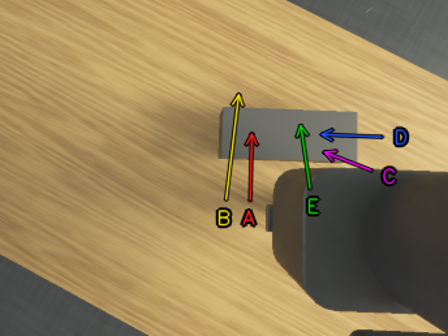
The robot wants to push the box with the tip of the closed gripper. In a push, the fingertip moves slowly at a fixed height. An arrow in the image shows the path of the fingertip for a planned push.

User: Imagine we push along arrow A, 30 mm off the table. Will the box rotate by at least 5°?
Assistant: Yes.
